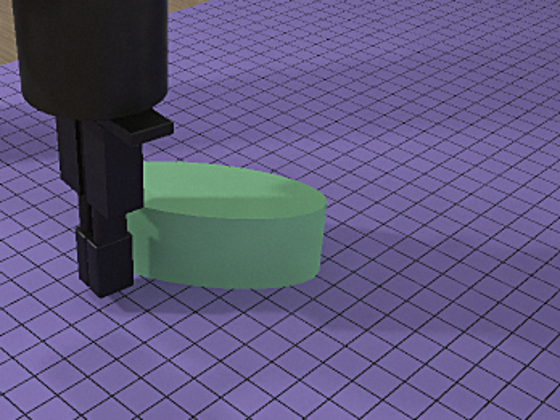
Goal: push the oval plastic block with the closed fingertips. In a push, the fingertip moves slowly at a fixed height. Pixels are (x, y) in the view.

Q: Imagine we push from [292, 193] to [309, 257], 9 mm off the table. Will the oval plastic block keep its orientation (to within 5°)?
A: No.

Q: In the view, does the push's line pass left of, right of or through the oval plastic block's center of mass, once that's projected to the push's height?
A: Right of it

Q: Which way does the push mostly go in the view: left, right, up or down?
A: down
